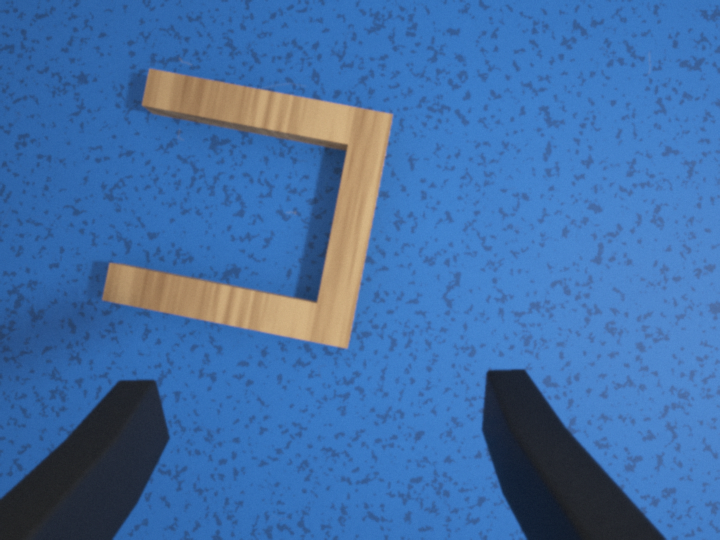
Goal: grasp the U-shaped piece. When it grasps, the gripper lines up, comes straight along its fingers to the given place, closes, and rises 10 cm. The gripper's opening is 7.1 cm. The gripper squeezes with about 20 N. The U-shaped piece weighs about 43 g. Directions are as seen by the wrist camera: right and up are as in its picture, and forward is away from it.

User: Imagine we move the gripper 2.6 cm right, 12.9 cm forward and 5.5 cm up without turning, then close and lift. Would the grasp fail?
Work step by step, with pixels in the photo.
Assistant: Open fingertips: (323, 221) and (470, 216)
Their height above the table: 0.8 cm
Way in: clear.
The fingers overlap it by 0.9 cm from their tips.
Width at the pads: 2.0 cm
Once gripped, the pads press on it head-on.
Weight: about 43 g
Center of mass: (275, 213)
The pads can hold that.
Answer: No.
